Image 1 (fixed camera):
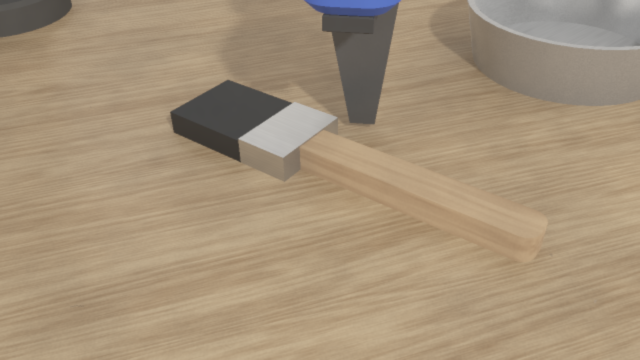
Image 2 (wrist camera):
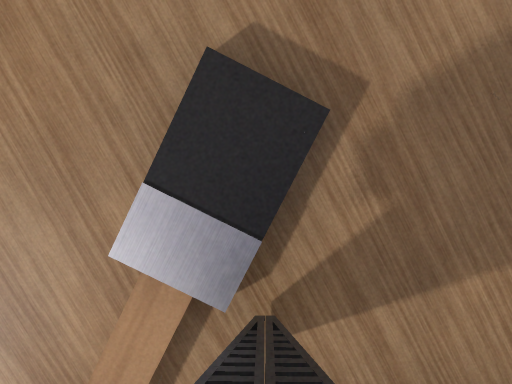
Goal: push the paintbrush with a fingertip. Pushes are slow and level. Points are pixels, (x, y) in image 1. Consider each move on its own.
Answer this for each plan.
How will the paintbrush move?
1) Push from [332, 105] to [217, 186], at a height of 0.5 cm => It slides, and turns counterclockwise by about 40° (seen from above).
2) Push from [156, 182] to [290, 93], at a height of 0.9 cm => It slides, and turns clockwise by about 30° (seen from above).
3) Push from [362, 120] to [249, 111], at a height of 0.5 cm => It slides, and turns counterclockwise by about 10° (seen from above).
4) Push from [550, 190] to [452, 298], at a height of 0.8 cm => It slides, and turns clockwise by about 30° (seen from above).
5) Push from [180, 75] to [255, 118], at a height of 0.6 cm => It slides along with almost no turn.
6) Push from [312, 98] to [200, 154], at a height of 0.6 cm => It slides, and turns counterclockwise by about 35° (seen from above).
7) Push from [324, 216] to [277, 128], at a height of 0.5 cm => It slides, and turns clockwise by about 15° (seen from above).
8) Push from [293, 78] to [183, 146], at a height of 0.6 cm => It slides, and turns counterclockwise by about 30° (seen from above).
